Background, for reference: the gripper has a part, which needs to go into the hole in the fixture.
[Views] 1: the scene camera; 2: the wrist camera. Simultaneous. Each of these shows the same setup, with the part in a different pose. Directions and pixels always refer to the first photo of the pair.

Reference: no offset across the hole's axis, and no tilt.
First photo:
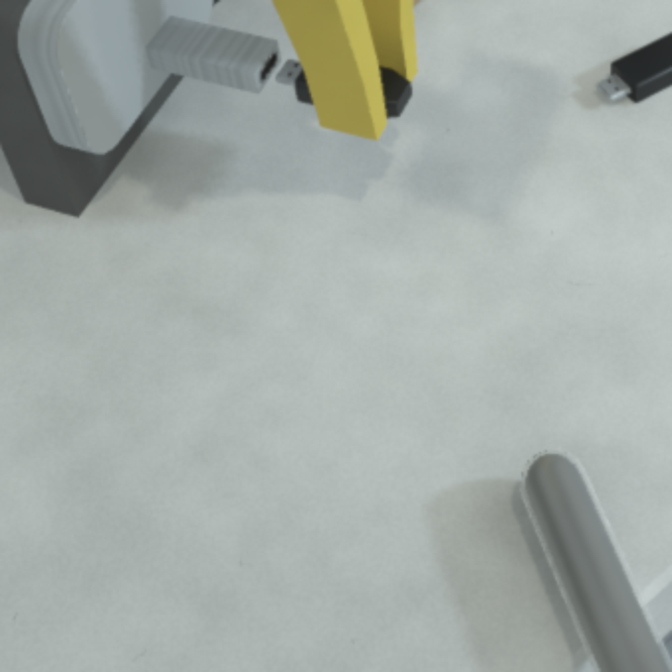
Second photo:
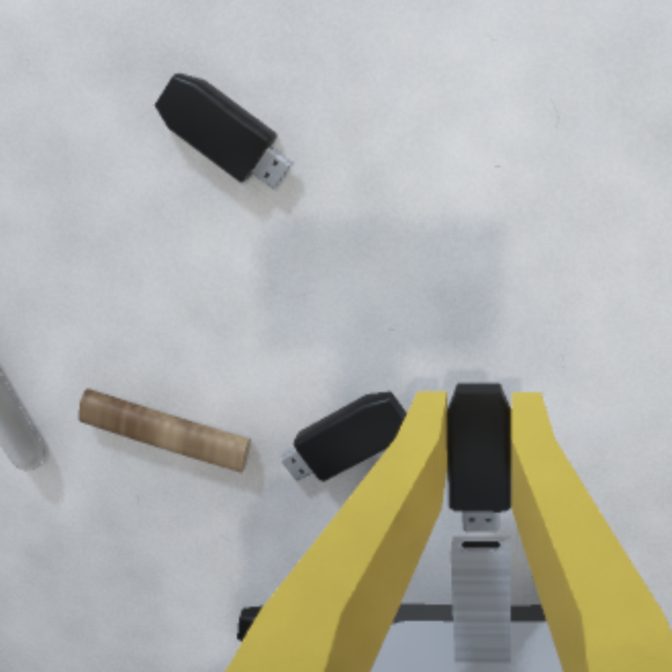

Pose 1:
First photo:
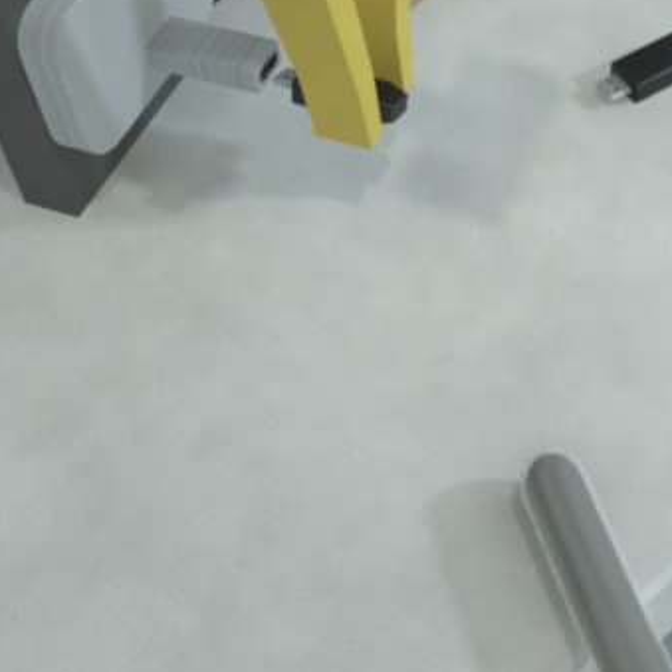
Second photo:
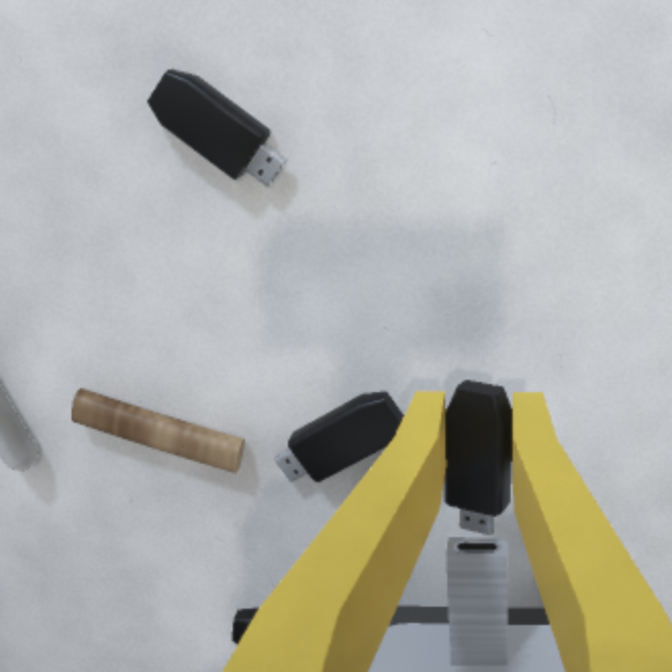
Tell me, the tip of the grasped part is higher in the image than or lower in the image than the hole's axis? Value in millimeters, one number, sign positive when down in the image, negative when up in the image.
1.5

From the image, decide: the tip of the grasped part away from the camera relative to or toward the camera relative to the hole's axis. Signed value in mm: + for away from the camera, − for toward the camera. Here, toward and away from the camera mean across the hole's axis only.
2.0
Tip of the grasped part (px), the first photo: (280, 75)

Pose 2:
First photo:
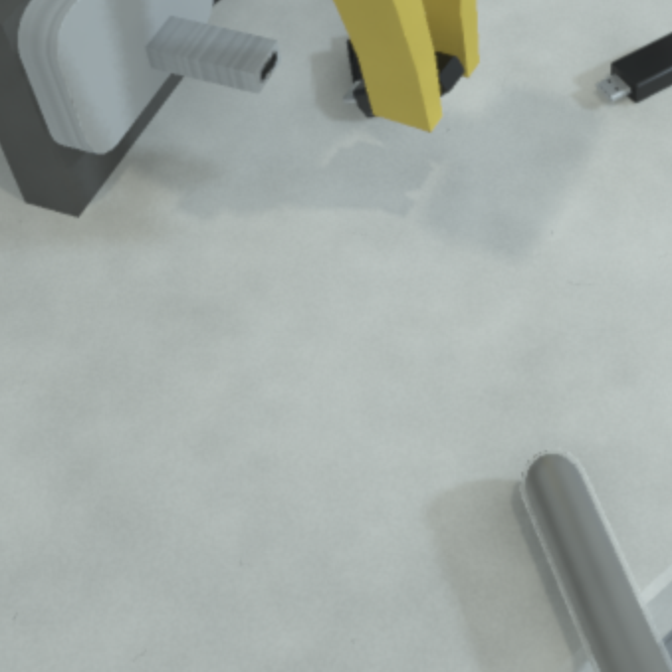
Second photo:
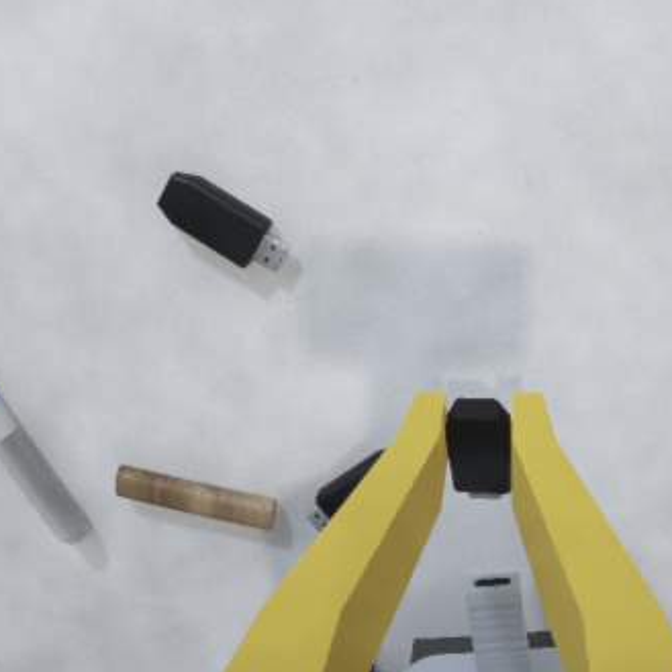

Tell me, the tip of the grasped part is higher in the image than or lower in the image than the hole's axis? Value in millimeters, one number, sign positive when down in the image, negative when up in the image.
1.5

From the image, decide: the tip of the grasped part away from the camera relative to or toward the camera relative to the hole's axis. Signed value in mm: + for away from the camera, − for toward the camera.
0.7
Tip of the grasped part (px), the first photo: (351, 92)

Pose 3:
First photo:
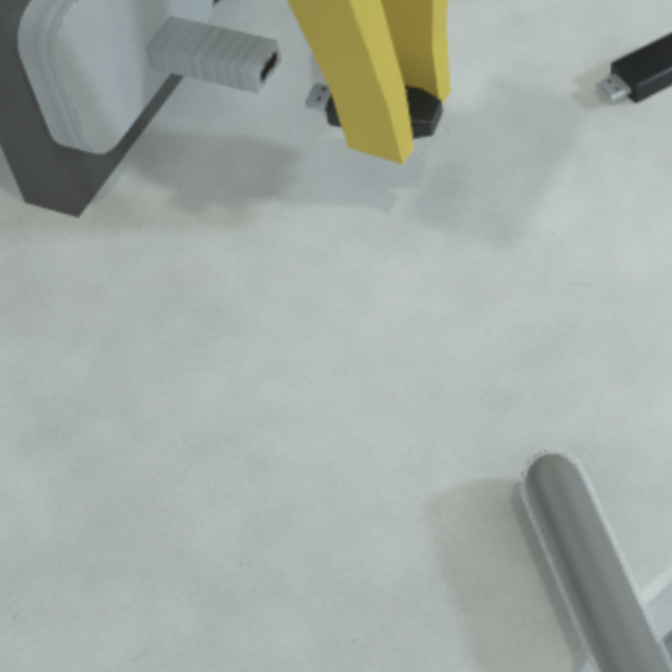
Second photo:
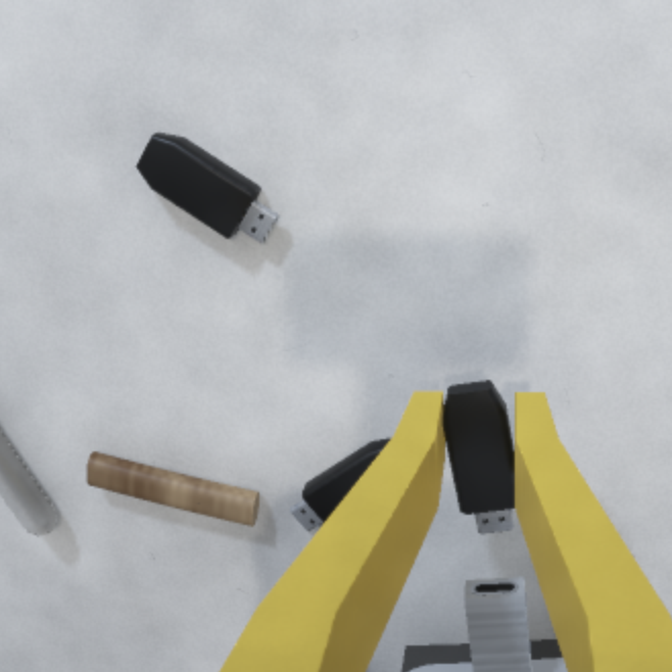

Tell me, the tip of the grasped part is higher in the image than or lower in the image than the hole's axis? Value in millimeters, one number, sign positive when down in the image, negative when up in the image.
4.6

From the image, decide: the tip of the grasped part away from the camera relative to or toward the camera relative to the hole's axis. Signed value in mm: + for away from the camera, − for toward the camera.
3.5
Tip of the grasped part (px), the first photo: (310, 94)

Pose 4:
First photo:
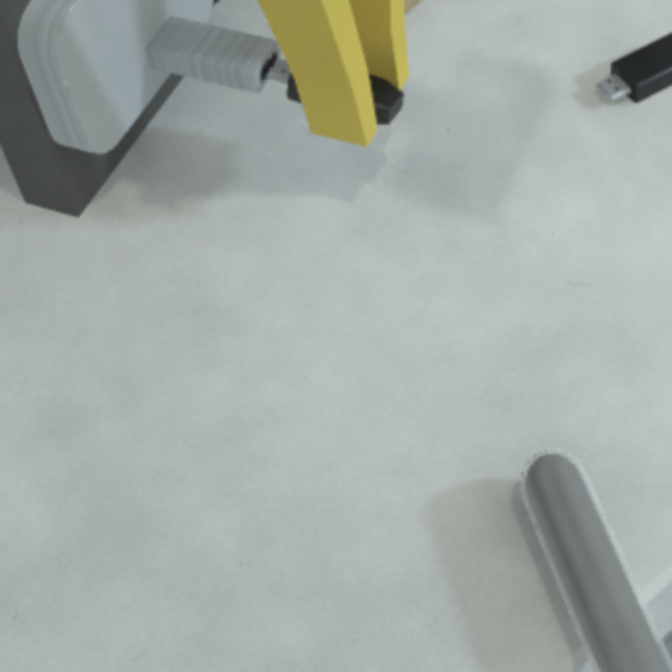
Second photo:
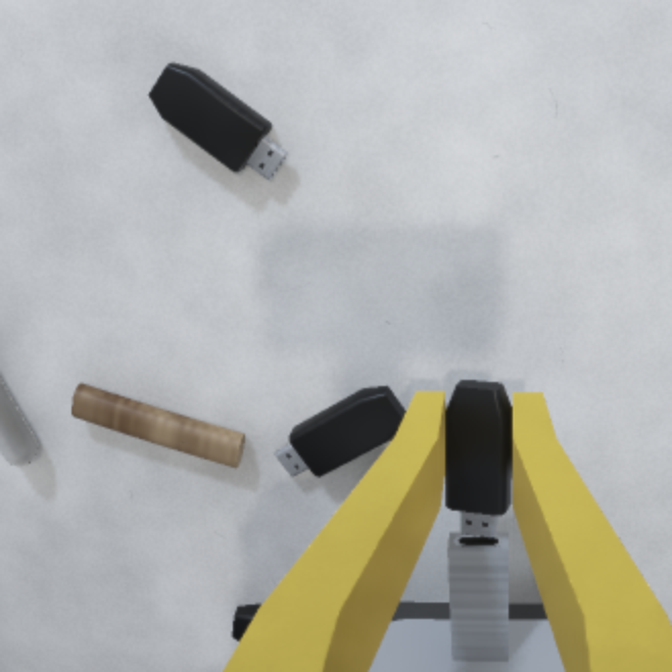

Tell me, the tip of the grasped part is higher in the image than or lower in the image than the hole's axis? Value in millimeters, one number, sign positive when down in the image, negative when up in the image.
0.0

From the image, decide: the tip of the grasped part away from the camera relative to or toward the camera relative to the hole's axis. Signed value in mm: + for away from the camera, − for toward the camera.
0.0
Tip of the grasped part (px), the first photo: (274, 68)
